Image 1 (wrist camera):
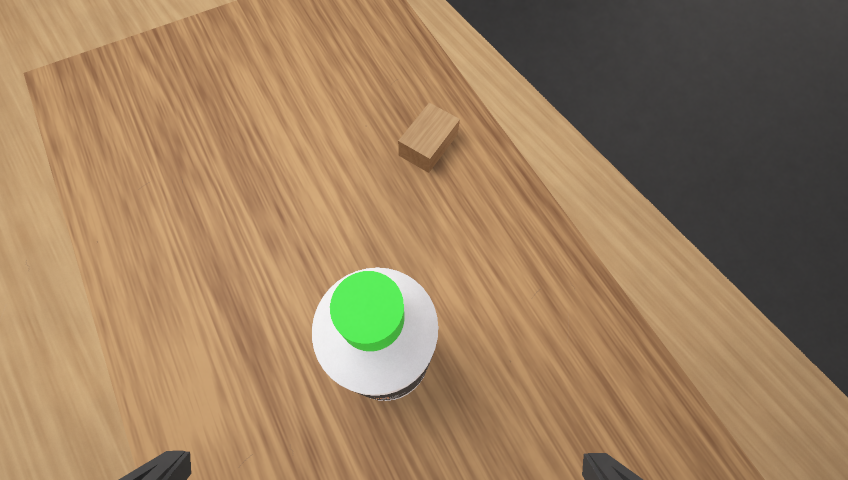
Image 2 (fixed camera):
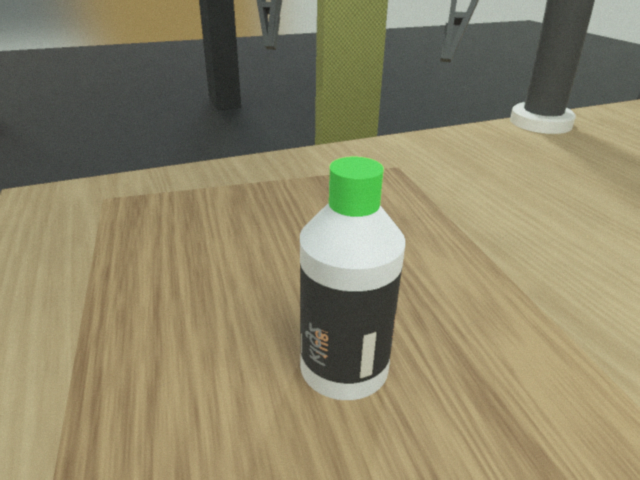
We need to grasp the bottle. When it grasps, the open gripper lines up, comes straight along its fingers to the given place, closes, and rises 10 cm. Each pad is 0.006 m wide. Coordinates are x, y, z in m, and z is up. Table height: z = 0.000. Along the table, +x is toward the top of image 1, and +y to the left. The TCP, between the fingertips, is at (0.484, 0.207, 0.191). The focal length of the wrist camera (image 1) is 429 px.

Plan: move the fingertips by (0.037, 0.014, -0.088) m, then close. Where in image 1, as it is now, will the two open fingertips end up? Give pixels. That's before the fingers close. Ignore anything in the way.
(268, 351) and (471, 353)

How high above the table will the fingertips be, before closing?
0.102 m

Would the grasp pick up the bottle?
No.
